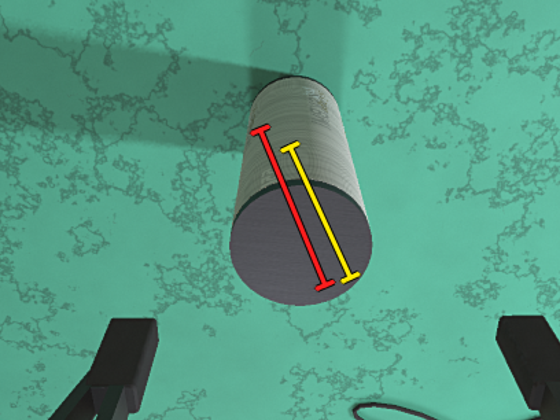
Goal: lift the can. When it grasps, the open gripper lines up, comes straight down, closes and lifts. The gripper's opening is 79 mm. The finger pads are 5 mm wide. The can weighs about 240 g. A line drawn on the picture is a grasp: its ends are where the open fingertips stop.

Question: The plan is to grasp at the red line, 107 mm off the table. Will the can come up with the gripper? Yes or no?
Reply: Yes
